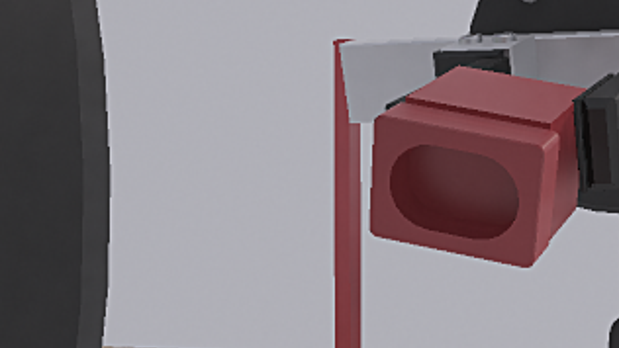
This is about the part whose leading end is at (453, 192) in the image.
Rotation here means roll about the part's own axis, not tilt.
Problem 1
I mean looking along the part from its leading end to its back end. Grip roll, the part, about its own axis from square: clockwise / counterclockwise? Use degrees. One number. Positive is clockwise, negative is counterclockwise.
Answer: 12
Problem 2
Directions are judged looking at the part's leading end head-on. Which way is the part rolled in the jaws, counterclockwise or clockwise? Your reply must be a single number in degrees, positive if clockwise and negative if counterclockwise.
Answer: 12
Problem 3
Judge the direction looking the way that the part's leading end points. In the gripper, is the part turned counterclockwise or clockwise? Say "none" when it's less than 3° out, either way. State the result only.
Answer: Counterclockwise
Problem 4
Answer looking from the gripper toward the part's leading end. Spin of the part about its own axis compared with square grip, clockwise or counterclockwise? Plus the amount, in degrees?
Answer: 12° counterclockwise
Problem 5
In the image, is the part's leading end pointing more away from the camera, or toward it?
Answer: Toward
